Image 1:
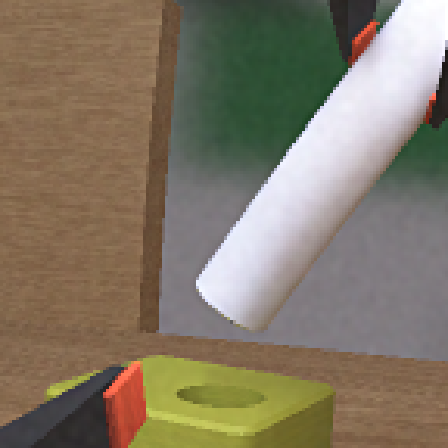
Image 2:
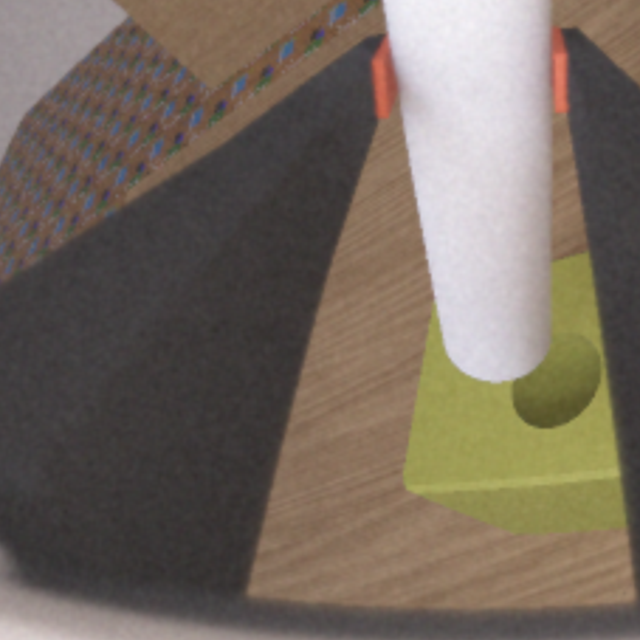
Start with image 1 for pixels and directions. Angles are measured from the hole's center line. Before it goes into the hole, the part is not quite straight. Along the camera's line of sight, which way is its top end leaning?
Toward the camera
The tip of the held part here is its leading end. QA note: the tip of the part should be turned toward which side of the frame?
Right
